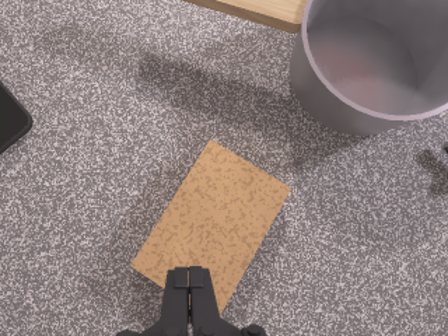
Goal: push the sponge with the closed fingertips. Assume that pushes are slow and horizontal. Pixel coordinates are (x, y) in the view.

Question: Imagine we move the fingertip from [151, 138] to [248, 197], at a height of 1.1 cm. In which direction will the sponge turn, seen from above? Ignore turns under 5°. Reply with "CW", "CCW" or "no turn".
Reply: CW
